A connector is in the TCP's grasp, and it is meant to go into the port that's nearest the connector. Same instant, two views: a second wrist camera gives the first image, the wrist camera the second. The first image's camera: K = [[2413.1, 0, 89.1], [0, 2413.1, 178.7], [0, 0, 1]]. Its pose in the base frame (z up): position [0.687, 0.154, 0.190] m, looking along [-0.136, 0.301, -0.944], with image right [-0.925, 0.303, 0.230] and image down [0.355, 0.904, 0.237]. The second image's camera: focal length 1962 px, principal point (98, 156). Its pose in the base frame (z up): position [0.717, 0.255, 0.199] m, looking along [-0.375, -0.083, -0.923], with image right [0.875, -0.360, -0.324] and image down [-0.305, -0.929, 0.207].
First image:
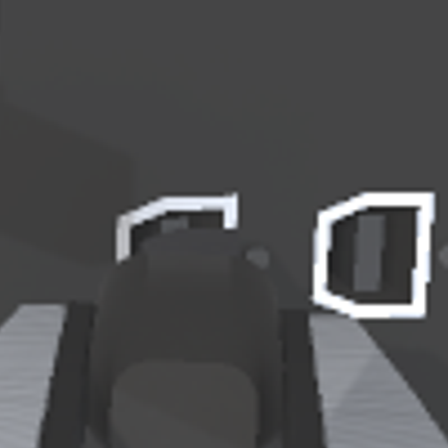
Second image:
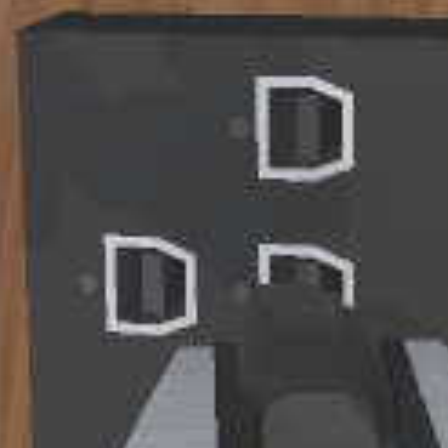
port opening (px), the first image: (175, 260)
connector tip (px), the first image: (188, 277)
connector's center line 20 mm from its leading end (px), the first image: (185, 359)
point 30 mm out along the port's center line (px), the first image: (293, 381)
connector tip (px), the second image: (299, 322)
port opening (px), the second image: (306, 296)
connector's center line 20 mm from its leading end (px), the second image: (311, 389)
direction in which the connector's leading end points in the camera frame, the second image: [0.05, -0.21, 0.98]
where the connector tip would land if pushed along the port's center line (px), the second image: (315, 302)
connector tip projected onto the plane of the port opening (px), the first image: (164, 253)
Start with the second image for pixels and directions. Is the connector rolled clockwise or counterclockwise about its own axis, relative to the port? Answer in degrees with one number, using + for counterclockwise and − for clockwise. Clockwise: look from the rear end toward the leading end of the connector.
1
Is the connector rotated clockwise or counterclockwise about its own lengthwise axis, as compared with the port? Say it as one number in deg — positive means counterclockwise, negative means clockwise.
1
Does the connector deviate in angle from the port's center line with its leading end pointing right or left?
left
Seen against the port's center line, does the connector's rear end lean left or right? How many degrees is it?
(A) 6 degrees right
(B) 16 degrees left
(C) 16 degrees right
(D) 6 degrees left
C
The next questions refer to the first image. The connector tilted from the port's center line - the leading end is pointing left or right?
right
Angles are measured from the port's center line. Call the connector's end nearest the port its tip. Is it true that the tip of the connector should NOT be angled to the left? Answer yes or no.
no
